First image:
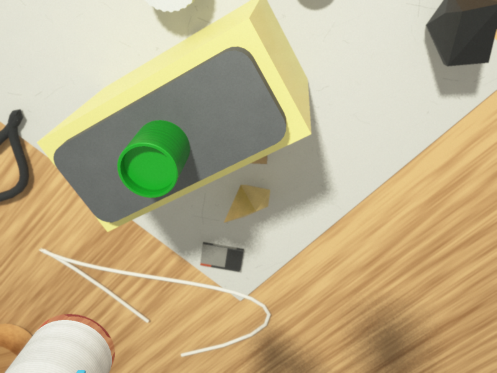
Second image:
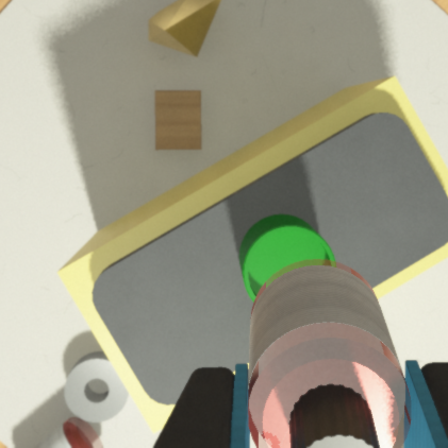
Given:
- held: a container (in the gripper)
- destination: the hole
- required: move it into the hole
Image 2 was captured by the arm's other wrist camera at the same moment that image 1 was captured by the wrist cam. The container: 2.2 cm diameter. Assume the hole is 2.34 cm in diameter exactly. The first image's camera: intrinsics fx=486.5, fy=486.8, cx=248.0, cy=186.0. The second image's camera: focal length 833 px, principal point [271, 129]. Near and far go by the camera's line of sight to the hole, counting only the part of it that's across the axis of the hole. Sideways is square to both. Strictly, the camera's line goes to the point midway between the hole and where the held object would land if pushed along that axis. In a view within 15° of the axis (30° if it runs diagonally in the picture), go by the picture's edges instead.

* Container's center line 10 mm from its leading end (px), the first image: [62, 369]
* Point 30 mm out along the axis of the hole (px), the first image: [125, 206]
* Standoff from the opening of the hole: 90 mm
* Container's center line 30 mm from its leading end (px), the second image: [328, 408]
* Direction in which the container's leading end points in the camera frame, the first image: [0.02, -0.29, 0.96]
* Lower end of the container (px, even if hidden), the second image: [315, 315]
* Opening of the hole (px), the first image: [147, 171]
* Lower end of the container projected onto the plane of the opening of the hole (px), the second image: [273, 240]
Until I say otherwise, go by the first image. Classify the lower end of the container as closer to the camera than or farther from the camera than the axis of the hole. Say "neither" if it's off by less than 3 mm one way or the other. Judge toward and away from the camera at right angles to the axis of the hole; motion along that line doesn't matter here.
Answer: Farther
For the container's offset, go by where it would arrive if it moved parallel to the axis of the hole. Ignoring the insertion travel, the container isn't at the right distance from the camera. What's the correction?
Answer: Bring it closer to the camera.
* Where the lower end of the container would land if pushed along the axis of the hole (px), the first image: [159, 190]
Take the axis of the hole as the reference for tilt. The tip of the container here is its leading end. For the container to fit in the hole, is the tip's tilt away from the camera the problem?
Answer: Yes
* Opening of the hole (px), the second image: [290, 272]
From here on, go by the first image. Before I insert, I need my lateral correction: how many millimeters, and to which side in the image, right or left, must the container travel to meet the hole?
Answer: 9 mm, left
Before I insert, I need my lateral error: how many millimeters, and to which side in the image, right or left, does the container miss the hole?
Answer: 9 mm, right
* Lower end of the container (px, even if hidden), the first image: [77, 345]
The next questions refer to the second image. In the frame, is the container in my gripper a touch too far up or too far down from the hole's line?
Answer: up
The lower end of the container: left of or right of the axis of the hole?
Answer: Left
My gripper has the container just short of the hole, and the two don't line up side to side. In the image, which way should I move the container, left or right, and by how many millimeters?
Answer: Right, 5 mm
